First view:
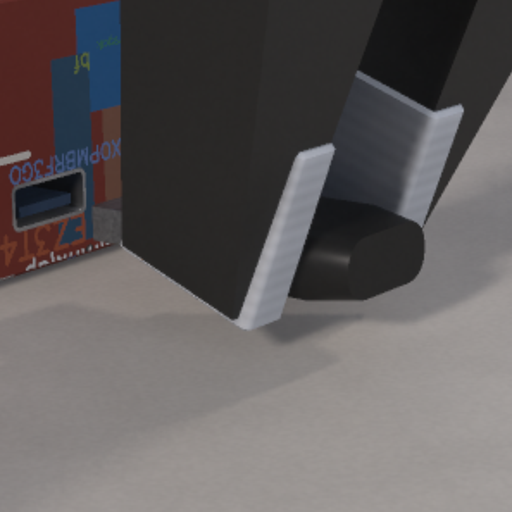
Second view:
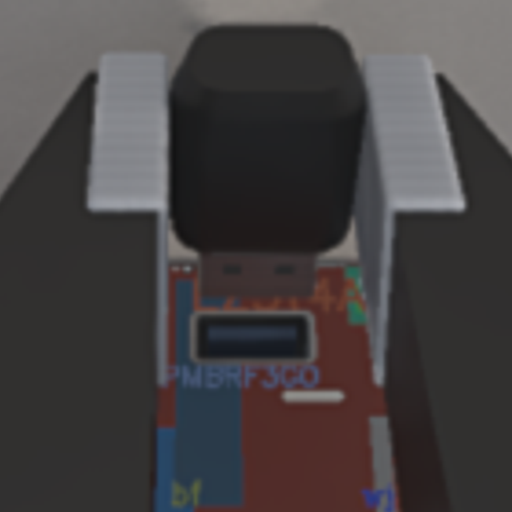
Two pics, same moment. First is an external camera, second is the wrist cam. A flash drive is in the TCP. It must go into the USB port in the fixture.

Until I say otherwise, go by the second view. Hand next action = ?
It's lined up and straight, so push it straight in.
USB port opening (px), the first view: [49, 199]
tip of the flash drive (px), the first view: [123, 212]
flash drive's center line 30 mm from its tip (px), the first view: [322, 248]
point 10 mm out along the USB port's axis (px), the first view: [107, 209]
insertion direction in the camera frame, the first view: [-0.67, -0.12, 0.73]
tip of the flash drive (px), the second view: [255, 278]
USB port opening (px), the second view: [252, 337]
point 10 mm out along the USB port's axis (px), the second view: [255, 291]
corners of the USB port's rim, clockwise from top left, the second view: [195, 315], [309, 315], [311, 359], [195, 359]
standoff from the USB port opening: 12.7 mm
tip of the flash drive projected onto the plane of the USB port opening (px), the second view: [251, 336]
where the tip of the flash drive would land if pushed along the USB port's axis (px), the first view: [50, 199]
